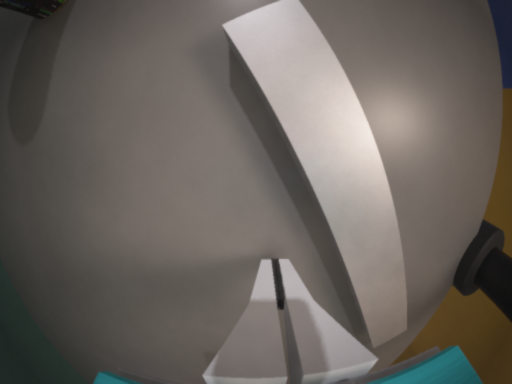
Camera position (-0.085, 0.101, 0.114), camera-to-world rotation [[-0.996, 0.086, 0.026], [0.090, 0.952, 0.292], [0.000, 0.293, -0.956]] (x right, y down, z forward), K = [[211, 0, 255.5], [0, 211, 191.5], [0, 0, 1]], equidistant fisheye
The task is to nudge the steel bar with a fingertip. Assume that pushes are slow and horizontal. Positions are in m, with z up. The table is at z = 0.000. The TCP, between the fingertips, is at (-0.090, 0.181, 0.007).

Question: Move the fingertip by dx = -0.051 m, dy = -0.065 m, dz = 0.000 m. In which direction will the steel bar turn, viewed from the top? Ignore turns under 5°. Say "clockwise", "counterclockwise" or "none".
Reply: clockwise
